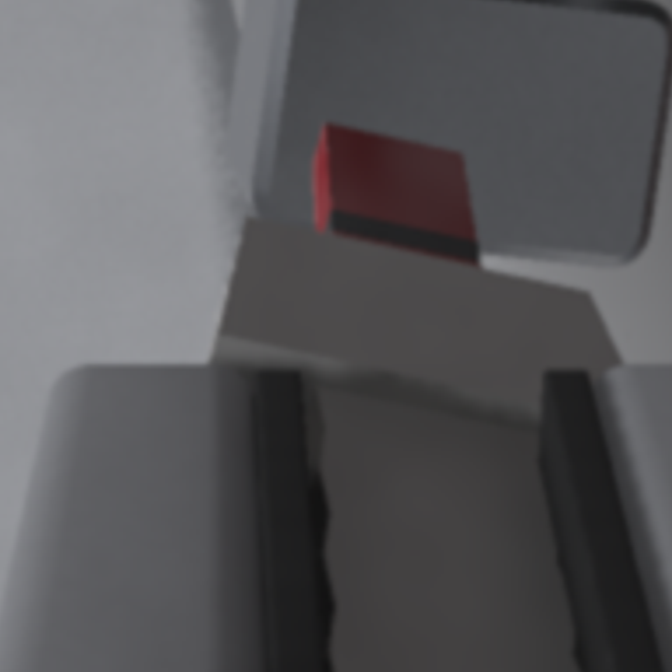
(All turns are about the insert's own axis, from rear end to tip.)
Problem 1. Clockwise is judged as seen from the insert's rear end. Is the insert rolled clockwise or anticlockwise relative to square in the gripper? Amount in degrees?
Clockwise, 13°

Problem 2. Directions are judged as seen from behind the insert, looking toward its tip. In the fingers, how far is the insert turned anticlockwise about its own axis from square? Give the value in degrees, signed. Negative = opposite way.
-13
